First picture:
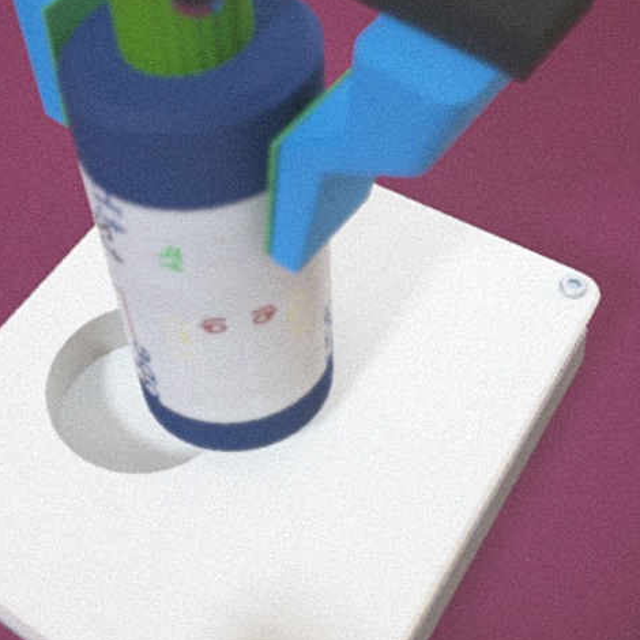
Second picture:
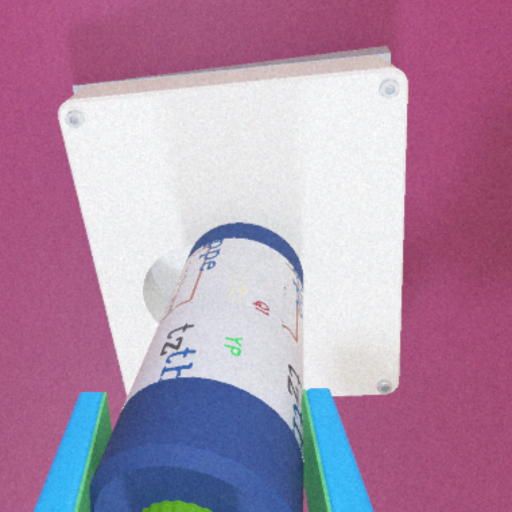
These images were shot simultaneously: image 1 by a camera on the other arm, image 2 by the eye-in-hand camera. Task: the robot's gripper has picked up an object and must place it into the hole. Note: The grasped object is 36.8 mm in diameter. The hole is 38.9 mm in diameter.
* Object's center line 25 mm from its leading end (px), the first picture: (223, 290)
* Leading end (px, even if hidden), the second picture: (244, 271)
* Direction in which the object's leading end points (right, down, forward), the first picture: [0.16, 0.65, 0.74]
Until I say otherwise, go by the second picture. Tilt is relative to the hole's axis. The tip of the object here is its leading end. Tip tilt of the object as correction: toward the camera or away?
As correction, the tip should be tilted 2.3° toward the camera.
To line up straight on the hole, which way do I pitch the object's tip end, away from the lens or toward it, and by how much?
Toward the lens, 2.3°
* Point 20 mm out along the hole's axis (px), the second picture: (194, 341)
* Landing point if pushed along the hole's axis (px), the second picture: (244, 266)
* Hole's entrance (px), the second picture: (200, 295)
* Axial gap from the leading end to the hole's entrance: 0.002 m
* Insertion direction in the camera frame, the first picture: [0.09, 0.56, 0.82]
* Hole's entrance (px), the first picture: (142, 384)
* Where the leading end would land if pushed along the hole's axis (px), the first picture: (237, 384)
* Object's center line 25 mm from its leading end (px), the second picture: (233, 325)
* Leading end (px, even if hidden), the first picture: (237, 377)
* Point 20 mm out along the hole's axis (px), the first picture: (130, 328)
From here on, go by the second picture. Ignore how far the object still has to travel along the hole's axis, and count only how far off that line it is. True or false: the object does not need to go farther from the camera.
False
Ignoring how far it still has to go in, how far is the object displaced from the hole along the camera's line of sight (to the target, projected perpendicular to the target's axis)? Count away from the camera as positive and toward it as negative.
-12 mm
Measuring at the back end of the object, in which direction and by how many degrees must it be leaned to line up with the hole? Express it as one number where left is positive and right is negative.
-7.7°
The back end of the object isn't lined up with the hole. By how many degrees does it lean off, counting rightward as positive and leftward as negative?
-7.7°
